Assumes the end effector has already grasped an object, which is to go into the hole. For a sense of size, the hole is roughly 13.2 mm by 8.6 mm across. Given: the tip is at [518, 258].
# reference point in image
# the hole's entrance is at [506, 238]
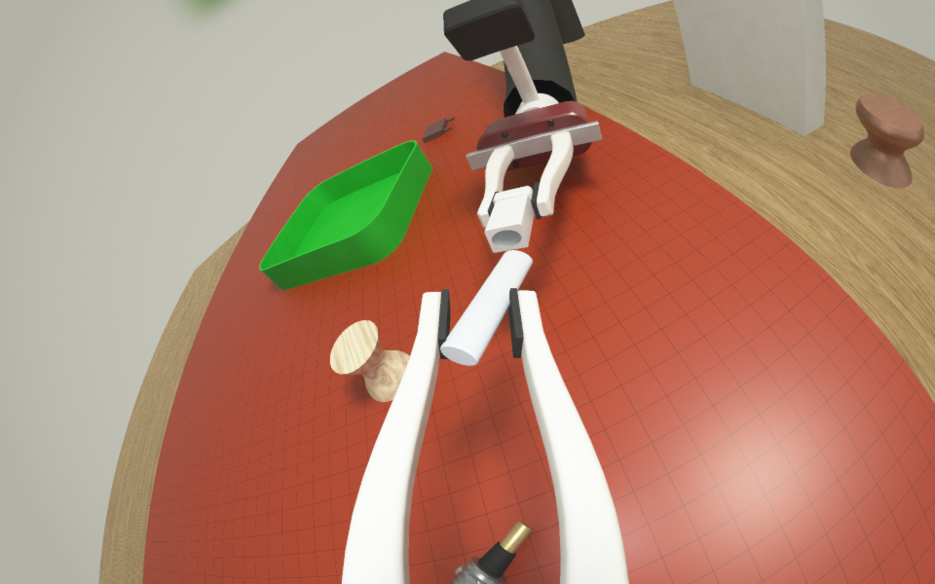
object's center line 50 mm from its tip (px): [463, 348]
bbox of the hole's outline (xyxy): [491, 230, 521, 247]
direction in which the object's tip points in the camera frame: [0.41, -0.56, 0.72]
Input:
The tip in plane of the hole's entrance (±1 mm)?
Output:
no
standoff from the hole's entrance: 16 mm
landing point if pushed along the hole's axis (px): [523, 234]
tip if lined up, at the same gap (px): [499, 262]
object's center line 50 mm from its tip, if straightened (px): [493, 364]
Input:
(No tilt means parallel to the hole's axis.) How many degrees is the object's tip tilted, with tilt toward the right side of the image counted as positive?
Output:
11°
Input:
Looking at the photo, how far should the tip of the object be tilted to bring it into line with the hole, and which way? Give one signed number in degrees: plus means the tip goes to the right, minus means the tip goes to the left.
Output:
-11°
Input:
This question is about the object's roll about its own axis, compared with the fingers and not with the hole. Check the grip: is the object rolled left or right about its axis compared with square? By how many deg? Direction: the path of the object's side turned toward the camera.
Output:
right, 1°
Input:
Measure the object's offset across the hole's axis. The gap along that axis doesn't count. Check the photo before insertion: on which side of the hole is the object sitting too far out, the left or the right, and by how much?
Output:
The right, 7 mm
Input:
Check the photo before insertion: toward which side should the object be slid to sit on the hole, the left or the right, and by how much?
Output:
The left, 7 mm
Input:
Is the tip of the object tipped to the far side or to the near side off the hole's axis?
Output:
far side
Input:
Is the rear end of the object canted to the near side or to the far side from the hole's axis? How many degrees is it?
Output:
near side, 3°
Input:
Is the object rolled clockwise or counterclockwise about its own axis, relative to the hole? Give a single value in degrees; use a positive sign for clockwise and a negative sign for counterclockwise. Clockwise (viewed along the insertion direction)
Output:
20
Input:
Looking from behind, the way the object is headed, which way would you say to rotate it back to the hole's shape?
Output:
Counterclockwise.
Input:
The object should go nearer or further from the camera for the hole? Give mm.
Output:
Further, 4 mm.
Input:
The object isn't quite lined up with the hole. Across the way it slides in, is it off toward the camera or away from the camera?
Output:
toward
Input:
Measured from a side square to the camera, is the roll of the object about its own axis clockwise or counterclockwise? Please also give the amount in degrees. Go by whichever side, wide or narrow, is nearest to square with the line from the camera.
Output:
counterclockwise, 22°
